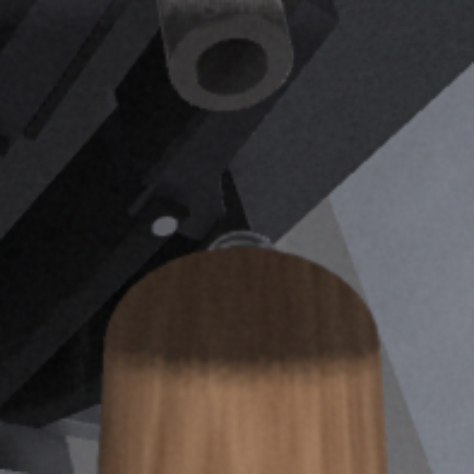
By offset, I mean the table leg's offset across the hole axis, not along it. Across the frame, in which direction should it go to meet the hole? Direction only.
right
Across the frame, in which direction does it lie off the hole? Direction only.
left
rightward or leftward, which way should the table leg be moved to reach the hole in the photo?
rightward
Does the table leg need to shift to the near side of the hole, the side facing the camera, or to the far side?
near
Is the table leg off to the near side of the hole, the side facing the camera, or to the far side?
far
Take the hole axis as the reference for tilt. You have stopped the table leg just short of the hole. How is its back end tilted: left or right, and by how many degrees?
Left, 7°
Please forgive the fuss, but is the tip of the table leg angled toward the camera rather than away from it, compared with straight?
No
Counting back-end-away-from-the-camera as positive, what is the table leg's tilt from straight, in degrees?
-19 degrees
